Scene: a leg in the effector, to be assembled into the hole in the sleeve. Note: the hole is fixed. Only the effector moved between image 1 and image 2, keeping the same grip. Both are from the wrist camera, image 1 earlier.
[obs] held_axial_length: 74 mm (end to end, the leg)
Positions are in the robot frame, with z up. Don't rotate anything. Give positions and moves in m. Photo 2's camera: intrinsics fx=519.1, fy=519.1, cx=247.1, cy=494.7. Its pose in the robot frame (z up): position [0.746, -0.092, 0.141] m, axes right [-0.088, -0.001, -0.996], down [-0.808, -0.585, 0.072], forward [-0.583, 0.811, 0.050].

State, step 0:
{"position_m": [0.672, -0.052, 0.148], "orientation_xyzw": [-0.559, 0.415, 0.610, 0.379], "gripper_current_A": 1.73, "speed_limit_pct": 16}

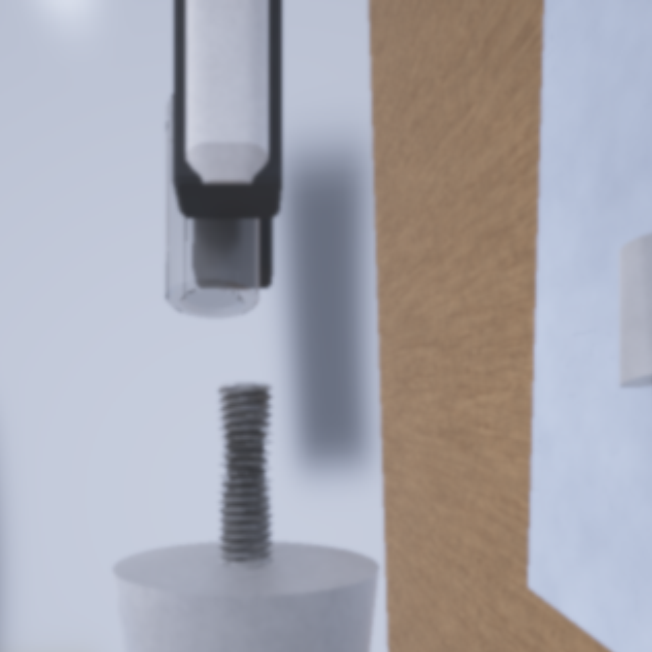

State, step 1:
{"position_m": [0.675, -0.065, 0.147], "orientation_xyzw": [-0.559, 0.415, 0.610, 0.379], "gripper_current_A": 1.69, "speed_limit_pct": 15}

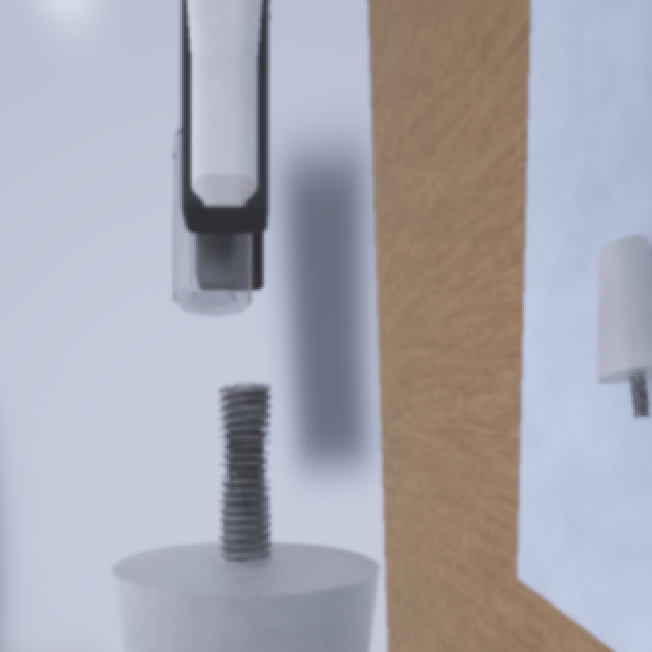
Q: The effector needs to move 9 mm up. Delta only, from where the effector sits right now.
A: [0.000, 0.000, 0.009]

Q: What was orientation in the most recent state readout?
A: [-0.559, 0.415, 0.610, 0.379]
